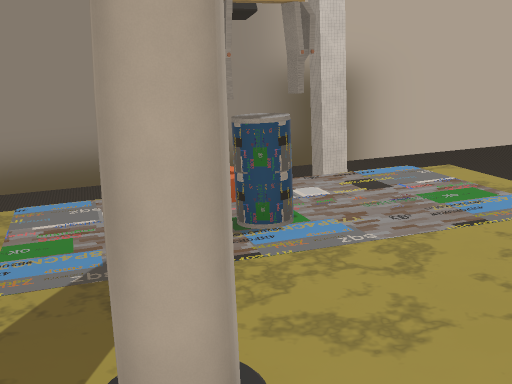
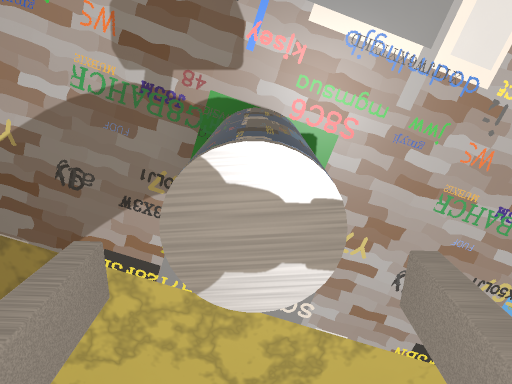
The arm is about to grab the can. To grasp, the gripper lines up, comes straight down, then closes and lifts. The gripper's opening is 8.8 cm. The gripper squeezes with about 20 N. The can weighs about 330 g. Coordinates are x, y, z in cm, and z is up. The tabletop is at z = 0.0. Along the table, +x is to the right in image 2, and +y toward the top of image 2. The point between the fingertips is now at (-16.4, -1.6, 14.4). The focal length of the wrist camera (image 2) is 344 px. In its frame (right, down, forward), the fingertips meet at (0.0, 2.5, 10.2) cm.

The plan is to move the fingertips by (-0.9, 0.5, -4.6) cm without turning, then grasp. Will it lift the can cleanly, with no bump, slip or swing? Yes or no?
Yes

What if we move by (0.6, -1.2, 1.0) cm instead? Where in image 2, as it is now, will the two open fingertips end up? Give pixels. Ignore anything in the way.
(119, 328) and (435, 338)
